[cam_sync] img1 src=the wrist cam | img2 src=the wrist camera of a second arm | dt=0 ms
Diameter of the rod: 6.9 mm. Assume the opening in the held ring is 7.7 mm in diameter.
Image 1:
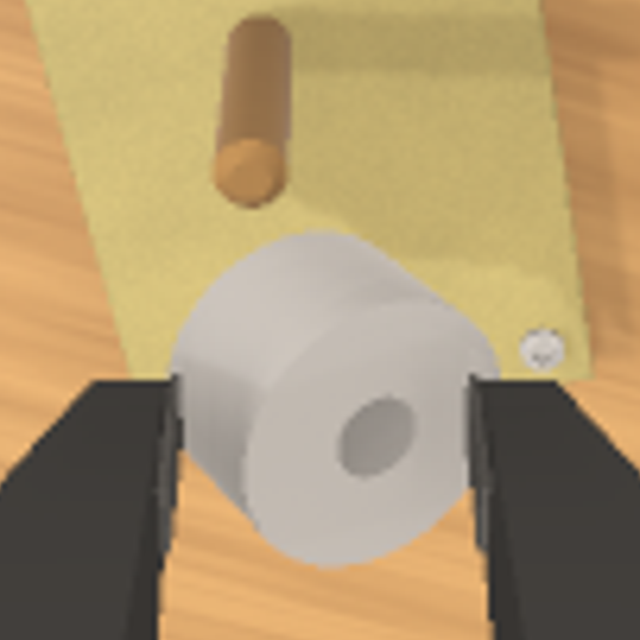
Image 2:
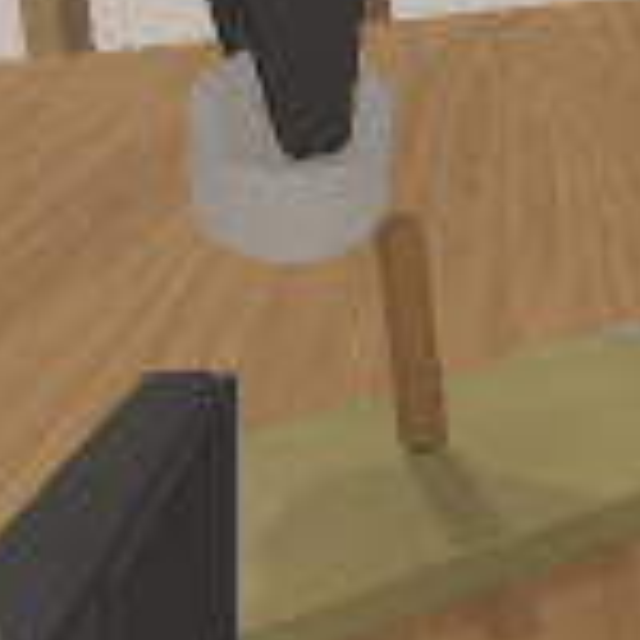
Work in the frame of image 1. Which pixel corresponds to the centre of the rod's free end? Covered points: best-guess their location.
[249, 181]
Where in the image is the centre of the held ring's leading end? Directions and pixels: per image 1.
[291, 359]
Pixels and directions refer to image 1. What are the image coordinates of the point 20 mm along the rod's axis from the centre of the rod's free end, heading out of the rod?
[241, 292]
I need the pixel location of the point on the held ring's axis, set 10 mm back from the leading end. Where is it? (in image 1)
[347, 410]
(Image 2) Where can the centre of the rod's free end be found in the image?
[397, 215]
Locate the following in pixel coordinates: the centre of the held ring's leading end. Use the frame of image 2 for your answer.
[290, 194]
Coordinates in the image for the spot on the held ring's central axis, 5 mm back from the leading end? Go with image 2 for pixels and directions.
[290, 165]
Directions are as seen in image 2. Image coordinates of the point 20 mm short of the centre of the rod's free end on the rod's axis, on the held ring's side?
[381, 70]
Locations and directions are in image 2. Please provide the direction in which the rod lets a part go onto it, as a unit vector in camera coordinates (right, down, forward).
[0.11, 0.99, 0.10]
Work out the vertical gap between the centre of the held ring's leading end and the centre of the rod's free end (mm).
6.2
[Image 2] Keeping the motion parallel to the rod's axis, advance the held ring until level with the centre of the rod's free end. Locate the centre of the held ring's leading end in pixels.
[295, 240]
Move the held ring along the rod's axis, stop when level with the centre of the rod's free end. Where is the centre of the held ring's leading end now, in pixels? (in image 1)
[292, 324]
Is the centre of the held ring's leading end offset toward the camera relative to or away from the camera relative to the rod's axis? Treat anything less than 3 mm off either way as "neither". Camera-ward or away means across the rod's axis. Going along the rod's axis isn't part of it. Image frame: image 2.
Toward
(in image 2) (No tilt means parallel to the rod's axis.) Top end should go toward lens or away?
away
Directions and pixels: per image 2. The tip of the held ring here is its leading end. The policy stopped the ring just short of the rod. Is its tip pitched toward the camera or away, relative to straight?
Its tip is pitched away from the camera.
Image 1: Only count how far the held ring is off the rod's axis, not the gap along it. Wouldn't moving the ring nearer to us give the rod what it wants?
Yes
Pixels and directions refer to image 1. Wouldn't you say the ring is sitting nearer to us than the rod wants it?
No
